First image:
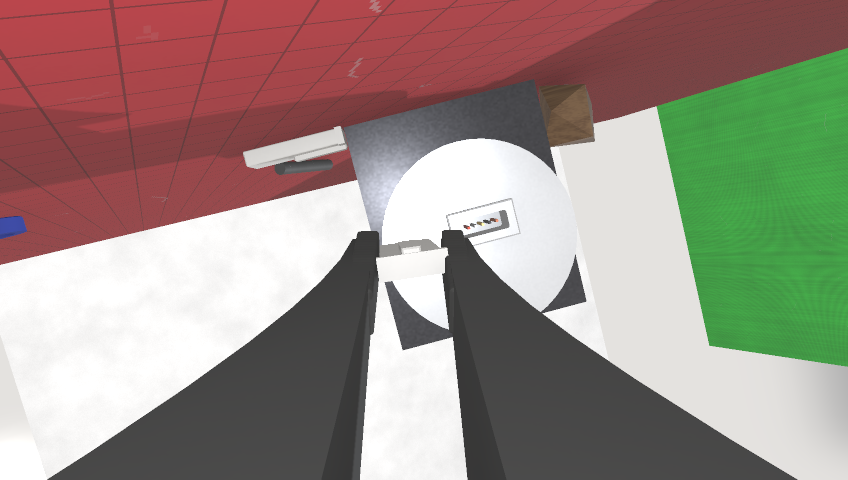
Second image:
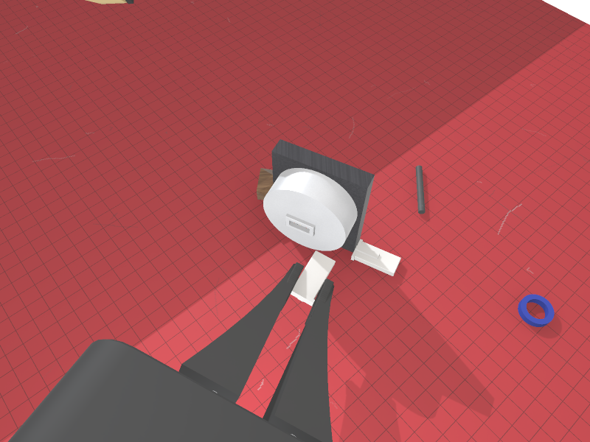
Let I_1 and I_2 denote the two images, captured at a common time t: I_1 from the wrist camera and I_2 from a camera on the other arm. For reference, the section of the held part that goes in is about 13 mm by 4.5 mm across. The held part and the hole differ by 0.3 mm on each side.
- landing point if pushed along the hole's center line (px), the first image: [404, 246]

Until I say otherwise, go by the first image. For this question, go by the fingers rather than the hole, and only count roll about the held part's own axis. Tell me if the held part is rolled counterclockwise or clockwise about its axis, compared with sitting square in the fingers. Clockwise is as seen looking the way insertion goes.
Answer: counterclockwise
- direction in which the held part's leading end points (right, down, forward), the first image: [-0.09, -0.08, 0.99]
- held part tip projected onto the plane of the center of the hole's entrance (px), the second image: [333, 241]

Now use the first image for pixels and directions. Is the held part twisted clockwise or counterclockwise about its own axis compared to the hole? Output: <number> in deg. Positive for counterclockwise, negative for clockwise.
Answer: -6.5

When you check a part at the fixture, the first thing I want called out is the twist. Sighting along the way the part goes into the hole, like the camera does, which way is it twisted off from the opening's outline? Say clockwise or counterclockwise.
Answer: clockwise
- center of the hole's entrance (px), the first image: [483, 224]

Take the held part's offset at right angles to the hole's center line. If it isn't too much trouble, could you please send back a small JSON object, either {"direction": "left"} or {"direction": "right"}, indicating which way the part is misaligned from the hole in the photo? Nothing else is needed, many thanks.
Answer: {"direction": "left"}

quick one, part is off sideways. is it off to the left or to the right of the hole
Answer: to the left
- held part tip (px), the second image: [325, 257]
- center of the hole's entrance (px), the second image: [299, 226]
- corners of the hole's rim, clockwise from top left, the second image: [289, 220], [309, 229], [309, 233], [289, 225]
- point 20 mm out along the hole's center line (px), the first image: [496, 228]
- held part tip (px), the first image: [404, 250]

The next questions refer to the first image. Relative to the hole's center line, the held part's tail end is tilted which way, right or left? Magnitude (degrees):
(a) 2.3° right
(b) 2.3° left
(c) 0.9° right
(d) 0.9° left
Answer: a

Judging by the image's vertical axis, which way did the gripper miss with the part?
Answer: Down
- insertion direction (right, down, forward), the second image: [0.45, -0.74, 0.50]

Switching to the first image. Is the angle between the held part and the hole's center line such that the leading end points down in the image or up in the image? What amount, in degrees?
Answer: up, 0.6°
